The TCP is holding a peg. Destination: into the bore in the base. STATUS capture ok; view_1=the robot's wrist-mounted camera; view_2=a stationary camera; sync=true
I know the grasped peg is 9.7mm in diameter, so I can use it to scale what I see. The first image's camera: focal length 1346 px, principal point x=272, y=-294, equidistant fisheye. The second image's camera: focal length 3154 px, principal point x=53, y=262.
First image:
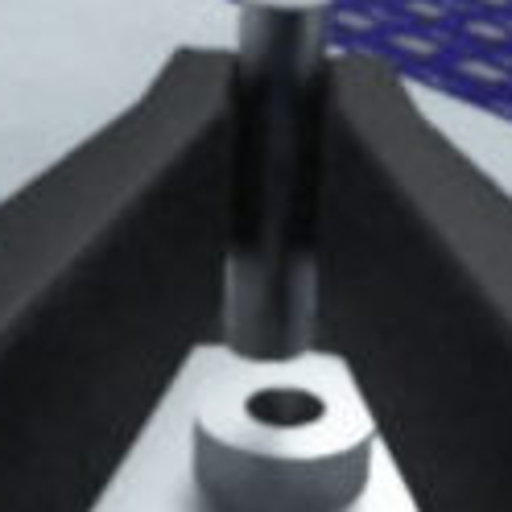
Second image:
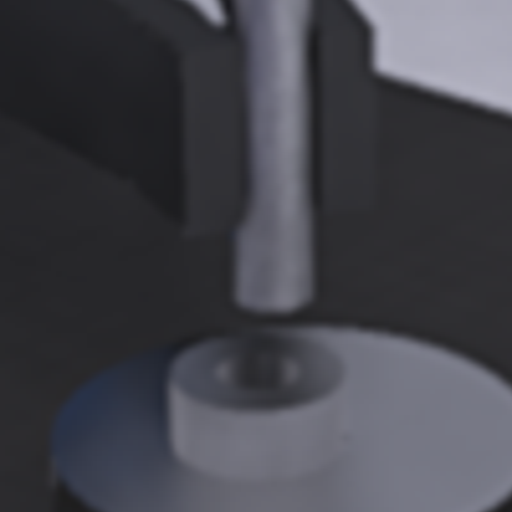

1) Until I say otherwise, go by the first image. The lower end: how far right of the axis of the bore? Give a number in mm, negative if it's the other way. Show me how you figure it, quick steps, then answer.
Lower end at x=267, y=343, bore at x=285, y=406
Gap along the axis ≈ 9.6 mm
Pushed straight in, it lands at x=263, y=411
Its miss has a component of 21.3 px left
Scale that way ≈ 8.59 px/mm
Offset = 21.3 / 8.59 = 2.5 mm
So: -2.5

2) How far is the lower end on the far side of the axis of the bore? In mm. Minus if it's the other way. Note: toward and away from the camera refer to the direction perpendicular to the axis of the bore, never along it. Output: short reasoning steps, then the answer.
The first image: lower end at x=267, y=343, bore at x=285, y=406
The second image: lower end at x=272, y=293, bore at x=258, y=371
Let g be the gap along the axis, d the offset away from the first image's camera, and s the offset to the right in the first image
s ≈ -2.5 mm
In the first image it looks 7.4 mm out along the axis: 0.84 g + 0.54 d = 7.4
In the second image it looks 9.5 mm out along the axis: 0.89 g - 0.43 d - 0.15 s = 9.5
Solving: g = 9.6 mm, d = -1.3 mm
So: -1.3
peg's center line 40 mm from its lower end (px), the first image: x=284, y=13
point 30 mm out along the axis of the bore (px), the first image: x=299, y=180
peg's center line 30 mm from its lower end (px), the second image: x=269, y=62
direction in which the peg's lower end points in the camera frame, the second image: [0.04, 0.91, 0.42]
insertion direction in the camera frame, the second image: [0.04, 0.91, 0.42]
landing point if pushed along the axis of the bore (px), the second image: x=274, y=363
